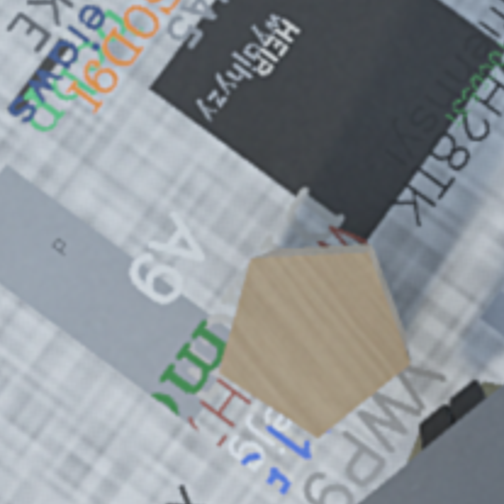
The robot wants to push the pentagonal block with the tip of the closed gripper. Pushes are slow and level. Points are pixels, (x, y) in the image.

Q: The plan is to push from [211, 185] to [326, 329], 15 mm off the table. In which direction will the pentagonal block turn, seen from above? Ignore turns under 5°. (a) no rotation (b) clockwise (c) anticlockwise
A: a
